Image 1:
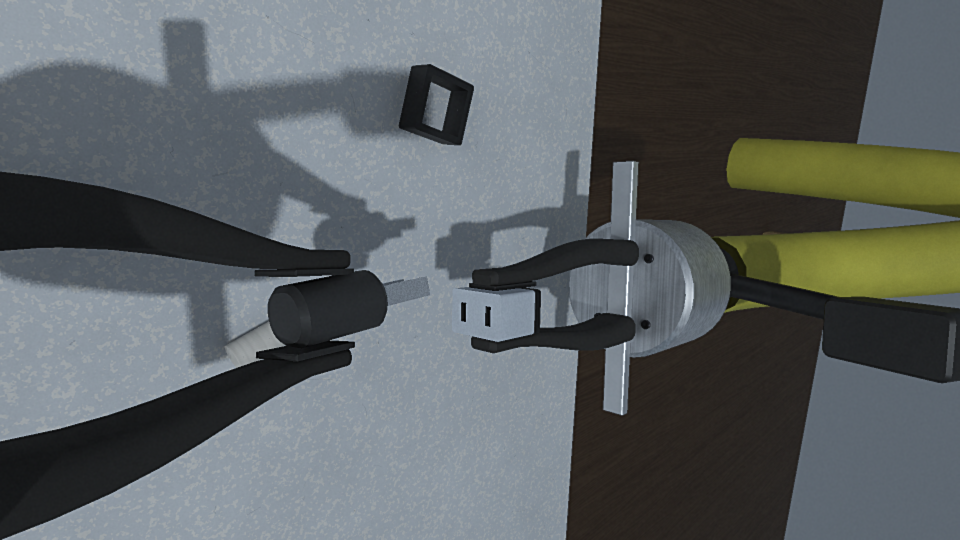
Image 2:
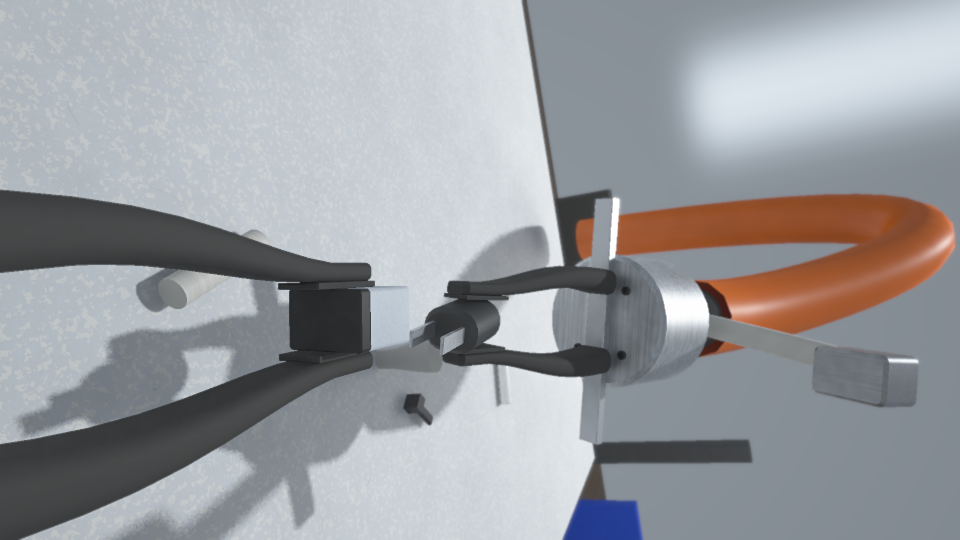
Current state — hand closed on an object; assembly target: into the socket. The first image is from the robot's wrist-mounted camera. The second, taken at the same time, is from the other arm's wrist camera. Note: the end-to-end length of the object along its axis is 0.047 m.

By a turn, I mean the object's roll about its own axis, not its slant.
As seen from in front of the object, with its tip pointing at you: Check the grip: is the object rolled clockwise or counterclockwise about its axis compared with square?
clockwise

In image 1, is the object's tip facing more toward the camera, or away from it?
away

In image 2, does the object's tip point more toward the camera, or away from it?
toward

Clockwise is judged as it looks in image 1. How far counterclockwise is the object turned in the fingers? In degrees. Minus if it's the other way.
5

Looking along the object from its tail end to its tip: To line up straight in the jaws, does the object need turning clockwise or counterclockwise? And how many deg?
clockwise, 5°
